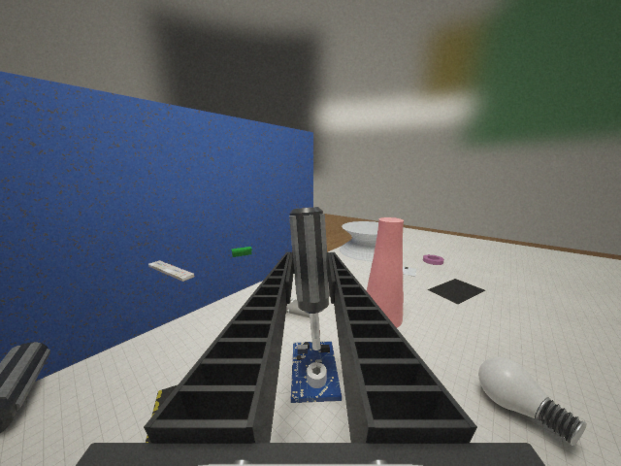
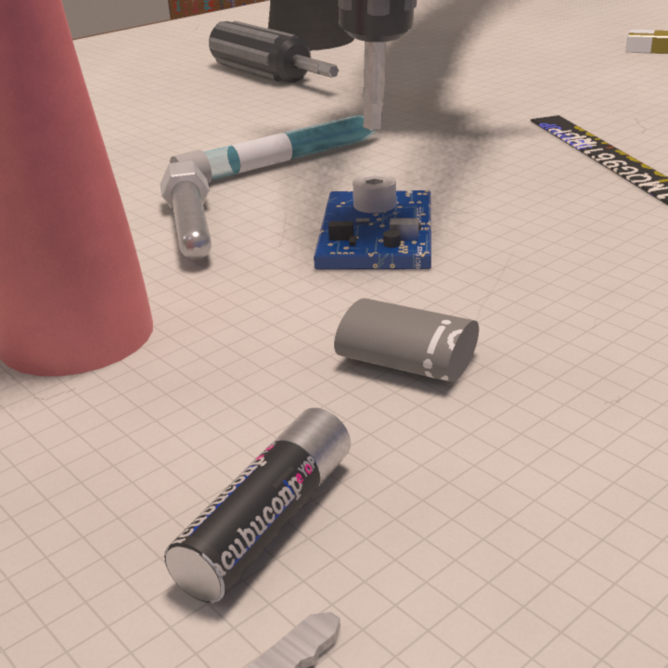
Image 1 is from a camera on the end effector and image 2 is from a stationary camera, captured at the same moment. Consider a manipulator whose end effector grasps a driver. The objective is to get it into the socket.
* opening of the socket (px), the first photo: [316, 369]
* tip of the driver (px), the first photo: [316, 348]
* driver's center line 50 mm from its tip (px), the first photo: [312, 286]
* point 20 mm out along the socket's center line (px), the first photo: [316, 349]
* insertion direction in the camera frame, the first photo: [0.01, 0.96, 0.26]
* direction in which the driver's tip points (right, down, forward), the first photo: [0.07, 0.99, 0.13]
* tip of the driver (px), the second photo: [372, 126]
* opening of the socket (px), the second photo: [374, 180]
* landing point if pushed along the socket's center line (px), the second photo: [373, 181]
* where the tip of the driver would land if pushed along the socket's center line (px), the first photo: [316, 368]
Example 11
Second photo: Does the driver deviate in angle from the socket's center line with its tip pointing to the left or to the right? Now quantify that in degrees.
left, 3°
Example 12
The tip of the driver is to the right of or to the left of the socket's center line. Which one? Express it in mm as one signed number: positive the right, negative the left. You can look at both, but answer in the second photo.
-0.1
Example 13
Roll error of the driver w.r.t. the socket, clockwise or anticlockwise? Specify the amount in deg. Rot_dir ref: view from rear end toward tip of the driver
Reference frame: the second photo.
clockwise, 2°
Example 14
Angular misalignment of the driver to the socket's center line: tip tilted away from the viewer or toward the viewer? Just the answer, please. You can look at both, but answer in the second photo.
away
